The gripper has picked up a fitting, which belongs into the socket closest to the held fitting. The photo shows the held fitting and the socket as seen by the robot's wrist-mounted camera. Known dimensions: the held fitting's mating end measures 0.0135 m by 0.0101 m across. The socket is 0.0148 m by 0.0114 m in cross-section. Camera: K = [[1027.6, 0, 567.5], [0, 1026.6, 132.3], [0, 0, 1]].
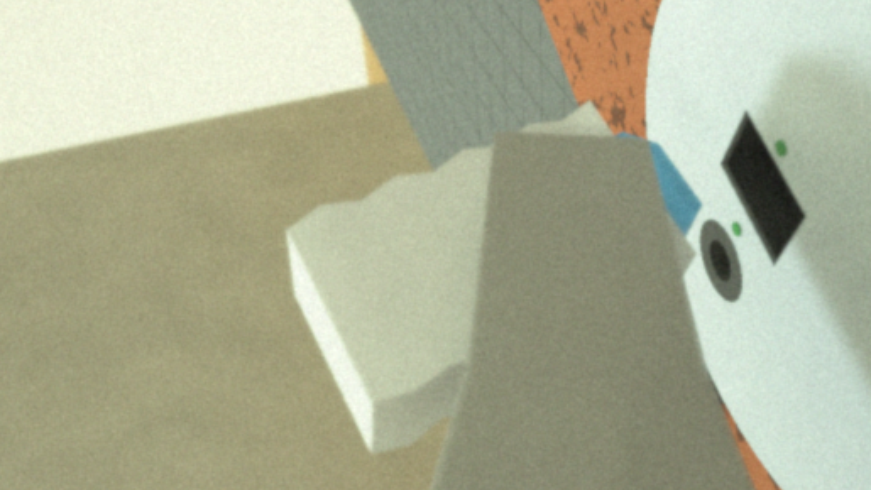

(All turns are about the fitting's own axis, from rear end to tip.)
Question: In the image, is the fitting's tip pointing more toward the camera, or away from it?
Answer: Away

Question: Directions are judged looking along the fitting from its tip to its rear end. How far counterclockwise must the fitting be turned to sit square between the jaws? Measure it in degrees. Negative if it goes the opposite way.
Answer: -7
